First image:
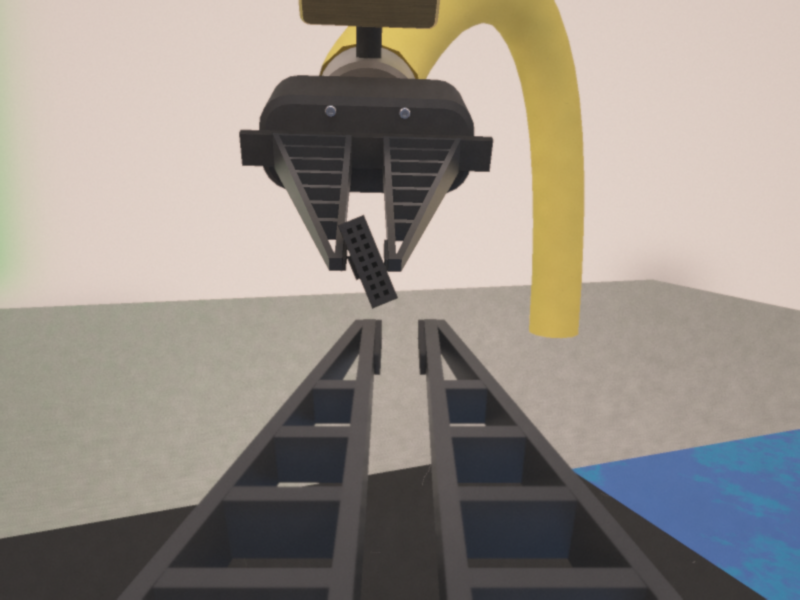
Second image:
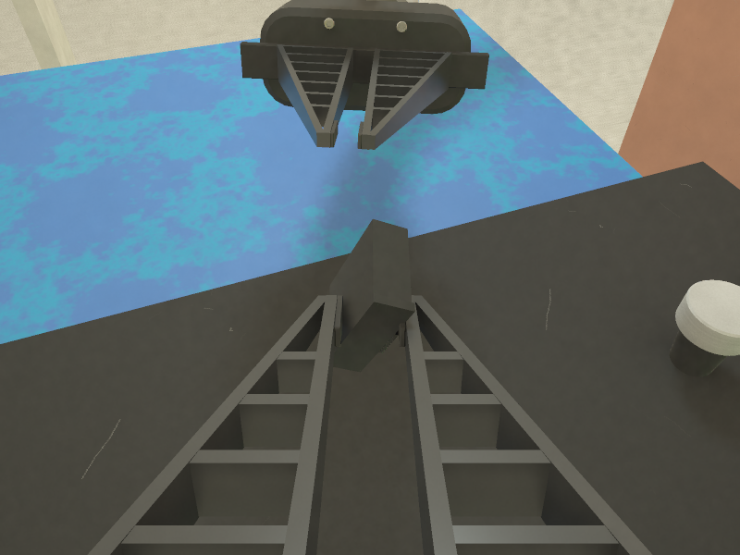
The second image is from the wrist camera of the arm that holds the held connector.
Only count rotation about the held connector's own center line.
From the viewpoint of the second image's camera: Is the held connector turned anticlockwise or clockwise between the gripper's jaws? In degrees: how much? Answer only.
Clockwise, 23°

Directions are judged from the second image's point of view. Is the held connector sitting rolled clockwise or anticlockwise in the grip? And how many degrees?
Clockwise, 23°

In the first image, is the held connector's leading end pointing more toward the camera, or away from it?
Toward
